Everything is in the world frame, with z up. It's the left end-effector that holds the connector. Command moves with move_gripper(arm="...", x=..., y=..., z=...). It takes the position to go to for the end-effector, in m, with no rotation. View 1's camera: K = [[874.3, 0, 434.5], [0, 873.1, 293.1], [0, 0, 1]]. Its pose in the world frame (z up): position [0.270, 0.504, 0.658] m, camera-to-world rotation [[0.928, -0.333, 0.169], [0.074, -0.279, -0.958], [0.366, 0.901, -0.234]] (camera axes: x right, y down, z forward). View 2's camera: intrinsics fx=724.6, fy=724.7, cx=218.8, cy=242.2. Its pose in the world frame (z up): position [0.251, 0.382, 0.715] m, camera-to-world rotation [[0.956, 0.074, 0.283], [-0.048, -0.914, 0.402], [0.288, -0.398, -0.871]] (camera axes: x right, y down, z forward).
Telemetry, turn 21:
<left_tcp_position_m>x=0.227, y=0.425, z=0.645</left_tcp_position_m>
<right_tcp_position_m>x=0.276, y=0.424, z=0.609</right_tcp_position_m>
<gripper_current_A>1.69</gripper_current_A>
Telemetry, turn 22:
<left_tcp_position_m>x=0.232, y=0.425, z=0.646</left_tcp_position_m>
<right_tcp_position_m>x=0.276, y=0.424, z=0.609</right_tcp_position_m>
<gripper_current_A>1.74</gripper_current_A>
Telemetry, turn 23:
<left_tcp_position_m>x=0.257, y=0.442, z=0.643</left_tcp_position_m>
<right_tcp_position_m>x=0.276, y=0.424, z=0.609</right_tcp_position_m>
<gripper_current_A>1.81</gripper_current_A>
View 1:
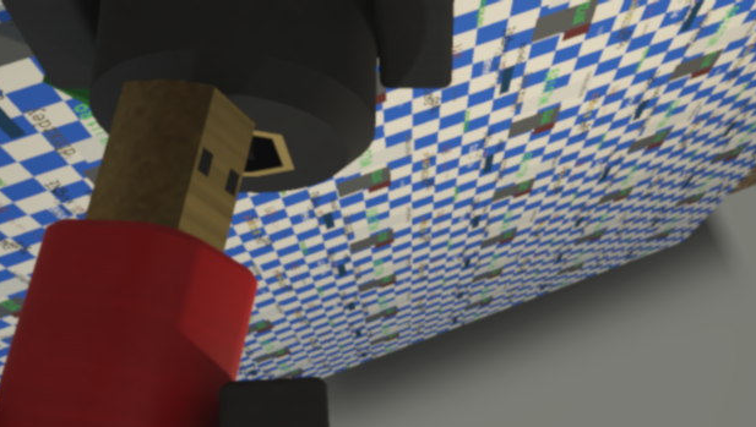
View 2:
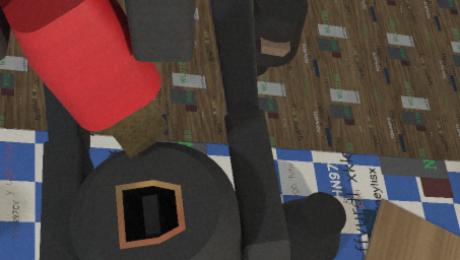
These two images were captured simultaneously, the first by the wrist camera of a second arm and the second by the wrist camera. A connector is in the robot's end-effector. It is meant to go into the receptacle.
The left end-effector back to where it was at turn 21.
move_gripper(arm="left", x=0.227, y=0.425, z=0.645)

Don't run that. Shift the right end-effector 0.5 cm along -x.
move_gripper(arm="right", x=0.271, y=0.424, z=0.609)

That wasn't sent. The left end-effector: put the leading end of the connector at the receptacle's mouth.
move_gripper(arm="left", x=0.259, y=0.429, z=0.641)
